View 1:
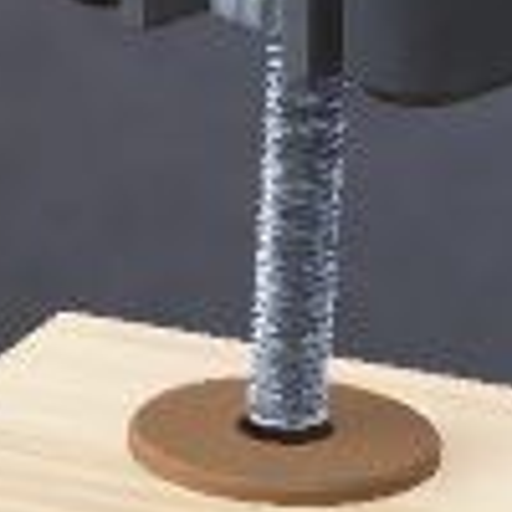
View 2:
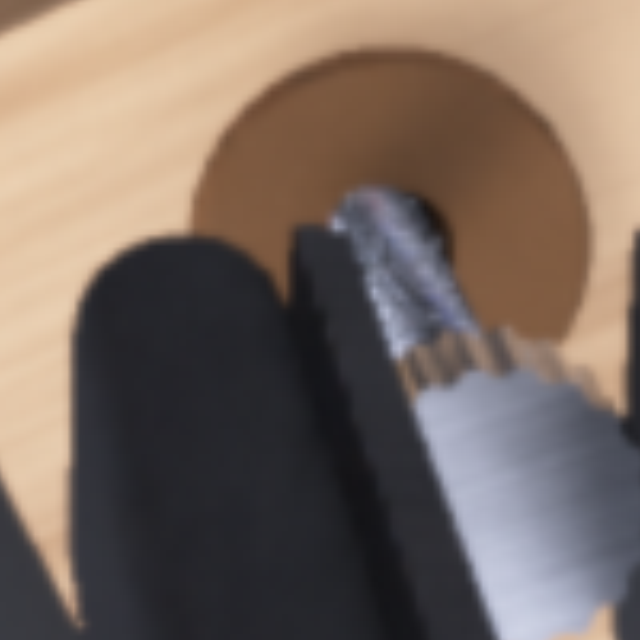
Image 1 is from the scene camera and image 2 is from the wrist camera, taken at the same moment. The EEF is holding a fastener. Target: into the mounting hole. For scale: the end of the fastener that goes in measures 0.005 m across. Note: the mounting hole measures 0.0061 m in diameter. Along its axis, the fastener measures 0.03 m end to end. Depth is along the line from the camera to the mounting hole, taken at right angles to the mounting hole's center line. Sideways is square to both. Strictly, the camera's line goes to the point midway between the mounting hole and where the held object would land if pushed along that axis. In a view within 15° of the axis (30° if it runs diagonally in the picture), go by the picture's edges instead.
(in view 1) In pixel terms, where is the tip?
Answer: (286, 417)

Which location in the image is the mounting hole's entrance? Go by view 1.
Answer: (285, 427)

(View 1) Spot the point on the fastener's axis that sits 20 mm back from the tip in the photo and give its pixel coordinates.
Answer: (305, 104)

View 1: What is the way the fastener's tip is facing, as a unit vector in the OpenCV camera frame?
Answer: [-0.05, 0.91, 0.41]

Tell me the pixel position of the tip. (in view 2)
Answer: (376, 232)

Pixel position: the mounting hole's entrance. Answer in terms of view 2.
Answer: (392, 250)

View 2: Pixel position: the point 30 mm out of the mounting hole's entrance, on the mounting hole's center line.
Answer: (525, 533)

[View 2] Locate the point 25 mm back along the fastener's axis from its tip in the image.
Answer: (479, 457)

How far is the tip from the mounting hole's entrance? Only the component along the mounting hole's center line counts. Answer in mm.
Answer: 0.1 mm

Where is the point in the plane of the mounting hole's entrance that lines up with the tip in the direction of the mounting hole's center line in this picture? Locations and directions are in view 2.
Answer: (375, 231)

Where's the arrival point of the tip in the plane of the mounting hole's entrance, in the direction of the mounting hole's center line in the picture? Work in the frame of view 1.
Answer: (286, 420)

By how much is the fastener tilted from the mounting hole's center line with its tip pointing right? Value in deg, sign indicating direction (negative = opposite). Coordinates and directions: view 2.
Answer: 0

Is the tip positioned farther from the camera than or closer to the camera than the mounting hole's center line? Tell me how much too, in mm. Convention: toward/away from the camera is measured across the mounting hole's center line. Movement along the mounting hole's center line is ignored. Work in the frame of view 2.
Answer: closer, 1.2 mm

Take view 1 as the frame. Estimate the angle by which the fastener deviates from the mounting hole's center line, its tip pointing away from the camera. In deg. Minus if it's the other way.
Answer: 0

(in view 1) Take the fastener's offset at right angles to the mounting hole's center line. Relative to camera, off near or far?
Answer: Far

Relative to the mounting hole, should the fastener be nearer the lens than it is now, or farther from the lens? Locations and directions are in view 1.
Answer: Nearer
